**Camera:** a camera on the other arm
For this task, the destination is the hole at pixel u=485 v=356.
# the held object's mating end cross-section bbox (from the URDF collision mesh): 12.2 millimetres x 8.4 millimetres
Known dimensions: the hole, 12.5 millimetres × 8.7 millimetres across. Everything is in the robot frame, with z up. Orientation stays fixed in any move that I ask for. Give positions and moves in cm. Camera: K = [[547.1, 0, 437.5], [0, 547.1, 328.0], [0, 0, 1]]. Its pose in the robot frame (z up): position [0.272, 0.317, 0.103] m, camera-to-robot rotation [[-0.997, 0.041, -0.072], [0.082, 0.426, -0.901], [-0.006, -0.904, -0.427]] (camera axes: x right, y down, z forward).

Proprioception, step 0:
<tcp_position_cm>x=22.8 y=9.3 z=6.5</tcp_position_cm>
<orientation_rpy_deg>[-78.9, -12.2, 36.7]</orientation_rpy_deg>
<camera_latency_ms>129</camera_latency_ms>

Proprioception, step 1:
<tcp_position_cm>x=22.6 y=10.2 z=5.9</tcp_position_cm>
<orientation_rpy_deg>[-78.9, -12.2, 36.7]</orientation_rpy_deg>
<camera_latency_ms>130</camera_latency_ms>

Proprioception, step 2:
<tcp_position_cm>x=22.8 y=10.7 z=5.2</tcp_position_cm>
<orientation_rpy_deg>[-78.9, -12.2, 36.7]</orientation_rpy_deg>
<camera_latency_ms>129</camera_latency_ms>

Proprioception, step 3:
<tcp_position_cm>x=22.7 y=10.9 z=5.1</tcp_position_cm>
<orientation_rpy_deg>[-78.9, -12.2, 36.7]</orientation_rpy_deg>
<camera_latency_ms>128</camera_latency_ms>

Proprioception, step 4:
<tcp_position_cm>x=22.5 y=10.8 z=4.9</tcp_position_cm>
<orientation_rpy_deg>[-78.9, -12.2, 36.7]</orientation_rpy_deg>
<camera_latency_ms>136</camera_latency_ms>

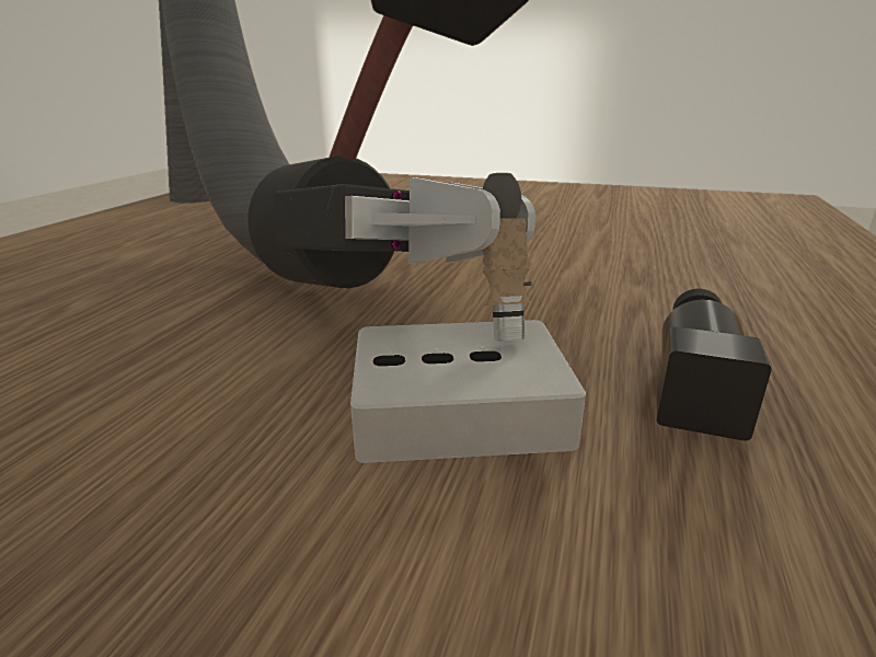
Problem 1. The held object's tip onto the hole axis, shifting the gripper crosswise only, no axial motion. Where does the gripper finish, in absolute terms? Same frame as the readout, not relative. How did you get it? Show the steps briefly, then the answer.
Now at x=22.5 y=10.8 z=4.9
Move by x=1.1 y=0.7 z=0.0
x: 22.5 + 1.1 = 23.6
y: 10.8 + 0.7 = 11.5
z: 4.9 + 0.0 = 4.9
So: x=23.6 y=11.5 z=4.9
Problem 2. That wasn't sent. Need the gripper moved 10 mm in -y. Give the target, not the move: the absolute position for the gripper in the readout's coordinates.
x=22.5 y=9.8 z=4.9
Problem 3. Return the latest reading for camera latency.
136 ms
